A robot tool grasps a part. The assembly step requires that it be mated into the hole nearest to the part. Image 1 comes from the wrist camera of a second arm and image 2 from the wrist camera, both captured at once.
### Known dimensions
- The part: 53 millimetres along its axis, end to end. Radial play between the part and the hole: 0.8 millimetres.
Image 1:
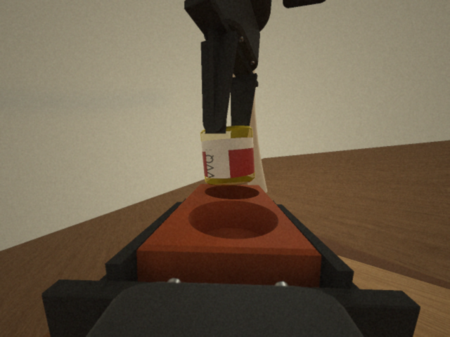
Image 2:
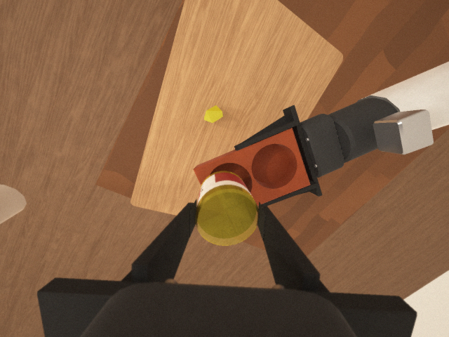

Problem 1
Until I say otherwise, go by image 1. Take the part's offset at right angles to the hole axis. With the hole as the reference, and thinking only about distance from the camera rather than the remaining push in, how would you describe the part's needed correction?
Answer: Closer to the camera

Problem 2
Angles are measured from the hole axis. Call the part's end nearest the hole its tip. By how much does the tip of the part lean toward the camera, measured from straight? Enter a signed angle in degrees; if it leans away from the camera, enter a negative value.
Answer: -3°

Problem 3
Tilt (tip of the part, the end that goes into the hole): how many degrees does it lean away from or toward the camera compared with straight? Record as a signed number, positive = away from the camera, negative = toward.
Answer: 3°

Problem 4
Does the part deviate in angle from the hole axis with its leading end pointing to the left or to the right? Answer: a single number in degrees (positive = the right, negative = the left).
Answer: 5

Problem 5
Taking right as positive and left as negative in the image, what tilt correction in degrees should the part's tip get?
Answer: -5°

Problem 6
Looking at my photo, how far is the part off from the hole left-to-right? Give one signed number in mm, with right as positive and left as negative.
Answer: -2 mm

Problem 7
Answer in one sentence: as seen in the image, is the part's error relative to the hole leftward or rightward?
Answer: Its error is leftward.
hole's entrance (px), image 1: (231, 191)
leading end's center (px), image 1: (229, 179)
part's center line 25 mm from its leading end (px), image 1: (228, 156)
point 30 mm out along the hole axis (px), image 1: (232, 161)
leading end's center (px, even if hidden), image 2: (222, 192)
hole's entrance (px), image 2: (229, 185)
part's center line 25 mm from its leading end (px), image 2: (224, 203)
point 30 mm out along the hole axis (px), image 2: (231, 194)
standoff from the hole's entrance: 10 mm
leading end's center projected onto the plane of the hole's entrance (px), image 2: (223, 189)
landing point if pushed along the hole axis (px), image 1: (229, 188)
